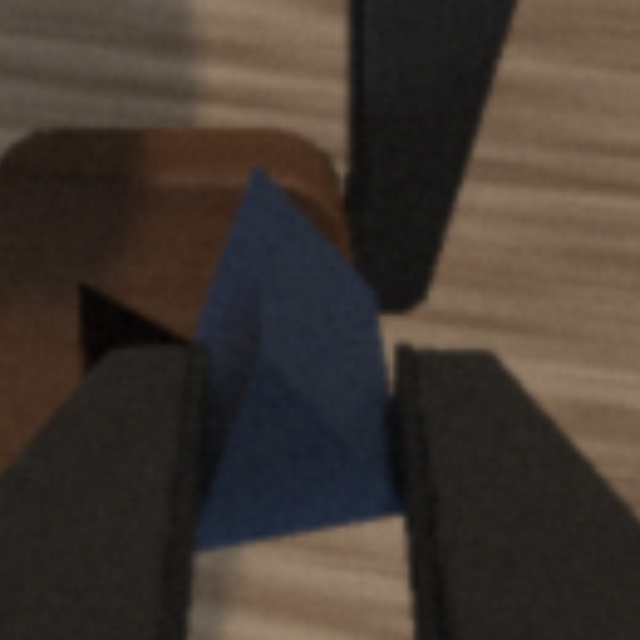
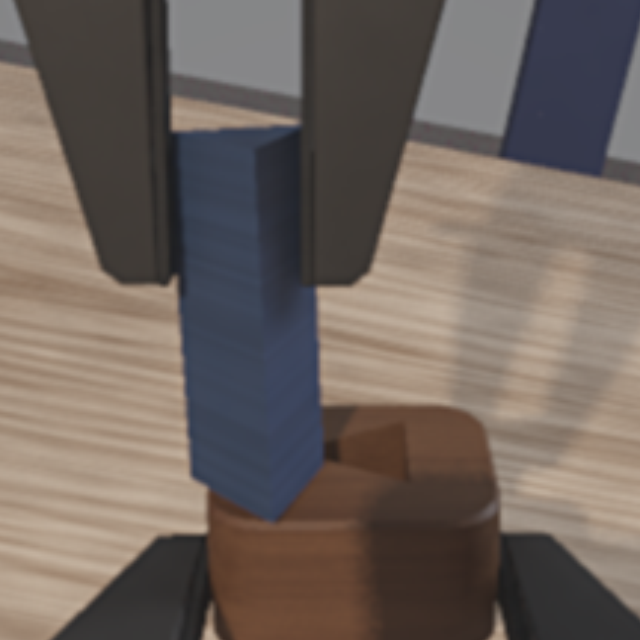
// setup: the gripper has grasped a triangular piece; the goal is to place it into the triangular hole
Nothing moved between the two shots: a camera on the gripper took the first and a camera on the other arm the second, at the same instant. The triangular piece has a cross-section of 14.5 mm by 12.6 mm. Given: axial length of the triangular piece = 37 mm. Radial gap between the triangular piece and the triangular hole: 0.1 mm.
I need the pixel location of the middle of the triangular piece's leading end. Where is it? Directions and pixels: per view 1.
(275, 260)
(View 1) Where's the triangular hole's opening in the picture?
(134, 369)
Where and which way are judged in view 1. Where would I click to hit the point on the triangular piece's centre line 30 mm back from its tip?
(284, 423)
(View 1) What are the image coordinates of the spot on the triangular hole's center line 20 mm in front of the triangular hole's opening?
(116, 467)
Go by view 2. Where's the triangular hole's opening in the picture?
(368, 450)
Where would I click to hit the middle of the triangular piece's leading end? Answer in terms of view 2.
(262, 488)
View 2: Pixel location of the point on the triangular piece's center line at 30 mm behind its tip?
(247, 208)
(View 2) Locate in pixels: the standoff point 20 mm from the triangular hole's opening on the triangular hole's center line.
(368, 282)
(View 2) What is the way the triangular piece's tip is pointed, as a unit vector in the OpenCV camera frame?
[0.03, 0.95, 0.32]
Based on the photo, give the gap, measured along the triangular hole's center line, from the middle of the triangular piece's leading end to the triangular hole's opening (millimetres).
0 mm
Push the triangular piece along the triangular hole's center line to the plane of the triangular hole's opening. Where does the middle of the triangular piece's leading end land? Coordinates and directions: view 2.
(262, 491)
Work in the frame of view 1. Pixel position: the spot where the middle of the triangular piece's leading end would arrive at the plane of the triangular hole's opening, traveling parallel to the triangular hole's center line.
(275, 259)
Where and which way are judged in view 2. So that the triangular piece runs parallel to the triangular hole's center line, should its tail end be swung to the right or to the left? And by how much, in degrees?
right, 0.9 degrees
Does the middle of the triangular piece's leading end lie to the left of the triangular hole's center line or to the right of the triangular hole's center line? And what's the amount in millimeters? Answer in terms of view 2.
left, 12 mm
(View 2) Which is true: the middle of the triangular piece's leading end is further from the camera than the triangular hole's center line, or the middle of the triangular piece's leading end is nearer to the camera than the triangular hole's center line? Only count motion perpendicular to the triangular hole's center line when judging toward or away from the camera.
nearer
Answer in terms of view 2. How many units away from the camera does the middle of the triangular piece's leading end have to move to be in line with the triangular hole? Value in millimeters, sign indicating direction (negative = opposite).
+9
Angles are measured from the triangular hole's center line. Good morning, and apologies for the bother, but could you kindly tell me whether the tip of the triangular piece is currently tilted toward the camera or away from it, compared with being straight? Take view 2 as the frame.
Toward
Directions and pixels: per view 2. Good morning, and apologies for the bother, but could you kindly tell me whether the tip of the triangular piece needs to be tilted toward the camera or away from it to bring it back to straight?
Away
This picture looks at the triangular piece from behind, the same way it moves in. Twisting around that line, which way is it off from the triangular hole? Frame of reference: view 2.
Clockwise.
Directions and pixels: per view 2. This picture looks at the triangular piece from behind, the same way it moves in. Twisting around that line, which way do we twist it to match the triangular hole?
Counterclockwise.
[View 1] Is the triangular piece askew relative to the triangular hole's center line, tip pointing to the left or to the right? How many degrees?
left, 1.3 degrees
